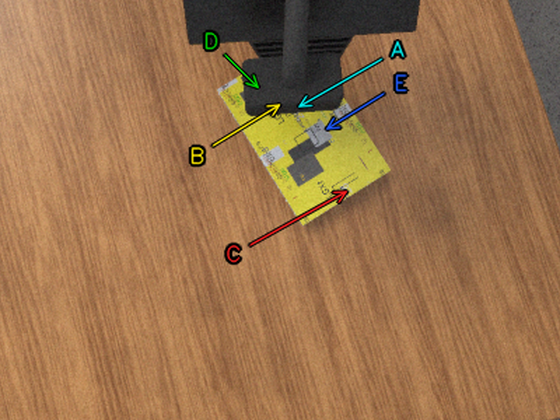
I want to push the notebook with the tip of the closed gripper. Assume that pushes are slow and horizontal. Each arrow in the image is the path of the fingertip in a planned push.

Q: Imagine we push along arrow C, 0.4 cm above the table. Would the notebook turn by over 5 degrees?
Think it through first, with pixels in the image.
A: The push goes from [250, 245] to [345, 191].
In the image, it goes mostly right.
The center of mass is at [303, 130].
The push's line passes below the center of mass.
Pushing right, below the center of mass, turns it counterclockwise.
Answer: Yes
